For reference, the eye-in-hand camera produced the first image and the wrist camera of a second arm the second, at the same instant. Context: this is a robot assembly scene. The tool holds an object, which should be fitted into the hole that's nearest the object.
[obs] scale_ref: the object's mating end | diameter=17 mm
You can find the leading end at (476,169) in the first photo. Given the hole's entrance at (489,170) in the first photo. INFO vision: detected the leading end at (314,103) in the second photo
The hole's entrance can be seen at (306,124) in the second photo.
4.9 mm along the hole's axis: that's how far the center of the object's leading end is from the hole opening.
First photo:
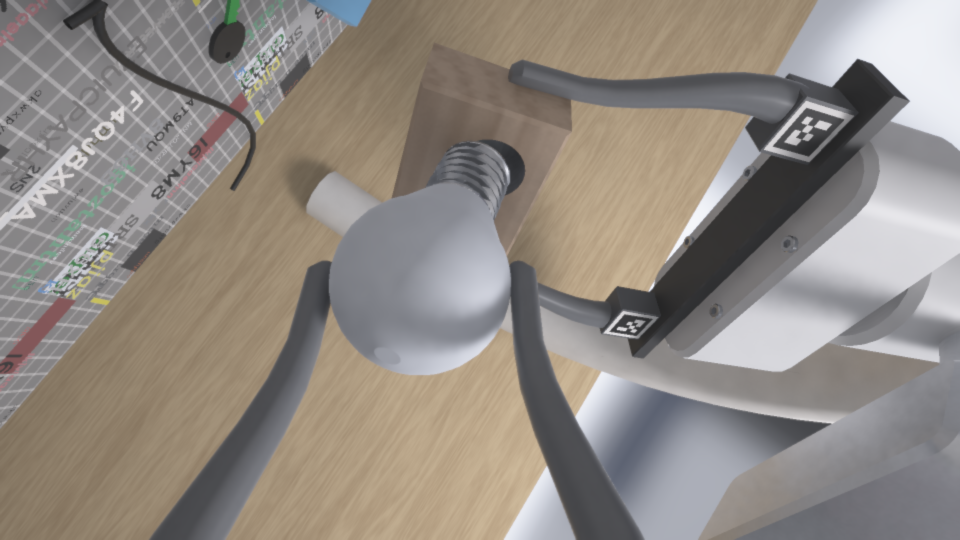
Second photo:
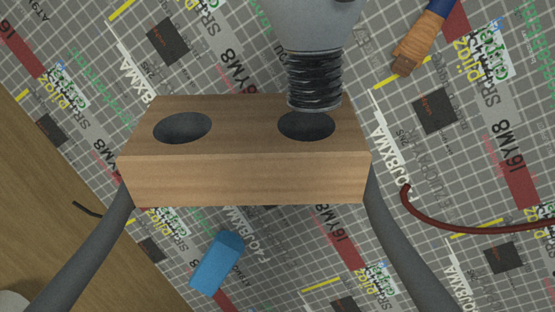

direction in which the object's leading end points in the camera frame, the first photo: [0.27, -0.70, 0.66]
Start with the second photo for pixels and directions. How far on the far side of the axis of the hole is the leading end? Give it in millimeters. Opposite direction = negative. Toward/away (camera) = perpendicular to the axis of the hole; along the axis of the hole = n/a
4
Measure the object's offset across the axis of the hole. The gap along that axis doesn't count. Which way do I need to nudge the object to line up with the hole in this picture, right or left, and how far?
Left, 2 mm
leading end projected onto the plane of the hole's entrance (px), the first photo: (478,157)
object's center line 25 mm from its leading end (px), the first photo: (442,240)
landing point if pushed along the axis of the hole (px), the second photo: (313,117)
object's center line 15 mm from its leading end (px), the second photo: (313,52)
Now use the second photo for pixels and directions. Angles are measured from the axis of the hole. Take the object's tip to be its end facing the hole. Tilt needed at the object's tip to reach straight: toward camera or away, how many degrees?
Away, 9°
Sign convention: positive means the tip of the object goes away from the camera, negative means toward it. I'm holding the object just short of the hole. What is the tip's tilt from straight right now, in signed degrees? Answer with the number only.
-9
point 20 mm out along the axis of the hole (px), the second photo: (309,59)
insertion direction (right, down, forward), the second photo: [0.02, 0.77, 0.63]
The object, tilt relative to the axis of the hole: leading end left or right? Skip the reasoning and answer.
right
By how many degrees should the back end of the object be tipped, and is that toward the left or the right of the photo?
4°, toward the right.
